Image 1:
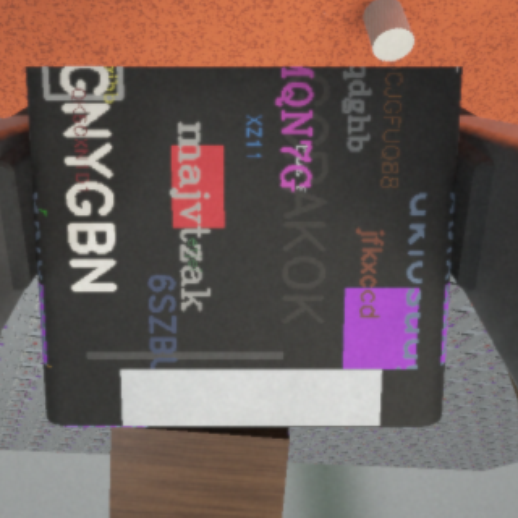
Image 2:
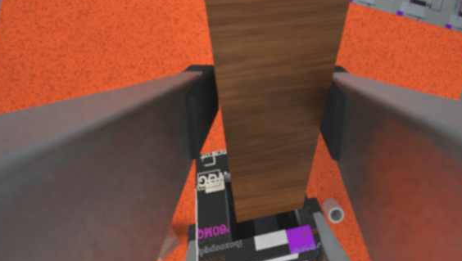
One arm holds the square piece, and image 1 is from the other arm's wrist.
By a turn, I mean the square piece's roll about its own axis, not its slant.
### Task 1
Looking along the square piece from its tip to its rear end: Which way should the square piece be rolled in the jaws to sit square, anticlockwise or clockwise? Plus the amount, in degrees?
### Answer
Anticlockwise, 13.0°
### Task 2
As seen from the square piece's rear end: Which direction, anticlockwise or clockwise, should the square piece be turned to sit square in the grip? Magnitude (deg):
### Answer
Clockwise, 13.0°
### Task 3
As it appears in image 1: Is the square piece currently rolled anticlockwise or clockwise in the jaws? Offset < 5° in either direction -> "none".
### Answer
Clockwise
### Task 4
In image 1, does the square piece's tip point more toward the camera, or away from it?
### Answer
Toward
